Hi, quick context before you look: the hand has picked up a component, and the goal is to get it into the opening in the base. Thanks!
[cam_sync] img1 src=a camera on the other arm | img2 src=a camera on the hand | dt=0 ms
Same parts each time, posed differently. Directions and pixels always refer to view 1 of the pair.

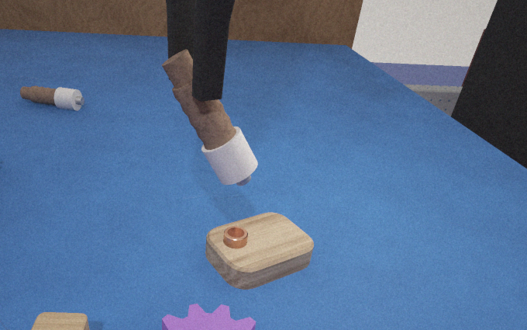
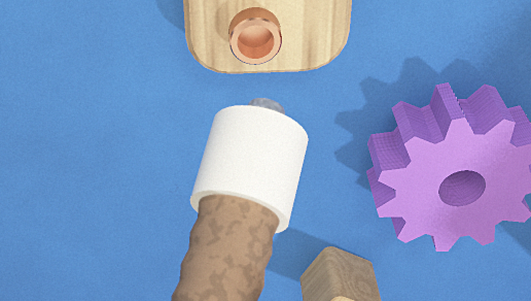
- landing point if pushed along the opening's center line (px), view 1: (238, 232)
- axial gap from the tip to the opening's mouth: 30 mm

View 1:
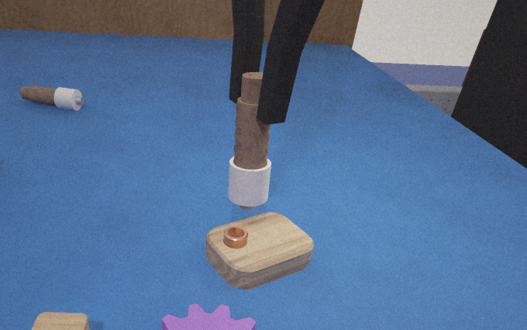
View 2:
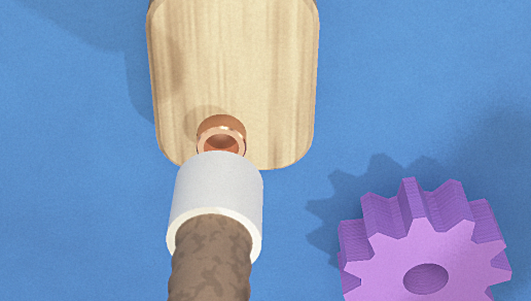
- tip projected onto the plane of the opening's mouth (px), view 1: (244, 230)
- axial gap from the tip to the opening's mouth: 15 mm
